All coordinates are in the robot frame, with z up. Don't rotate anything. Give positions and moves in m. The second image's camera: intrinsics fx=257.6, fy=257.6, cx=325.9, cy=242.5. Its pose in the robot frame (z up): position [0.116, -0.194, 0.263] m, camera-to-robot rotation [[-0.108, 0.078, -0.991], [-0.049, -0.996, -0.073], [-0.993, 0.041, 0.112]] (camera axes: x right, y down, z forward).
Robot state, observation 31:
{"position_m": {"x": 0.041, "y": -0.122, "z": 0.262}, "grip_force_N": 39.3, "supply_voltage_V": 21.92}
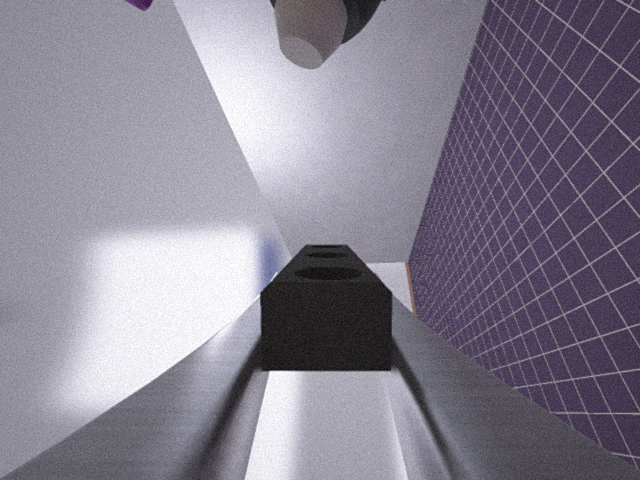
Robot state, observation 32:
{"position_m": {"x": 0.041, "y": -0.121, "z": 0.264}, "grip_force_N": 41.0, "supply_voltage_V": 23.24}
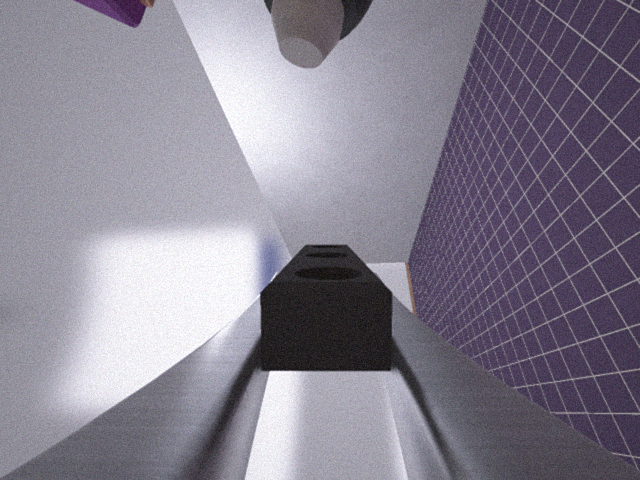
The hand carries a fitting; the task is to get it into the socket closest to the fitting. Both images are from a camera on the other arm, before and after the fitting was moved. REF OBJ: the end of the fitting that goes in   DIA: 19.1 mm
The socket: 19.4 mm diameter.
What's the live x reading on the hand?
0.041 m
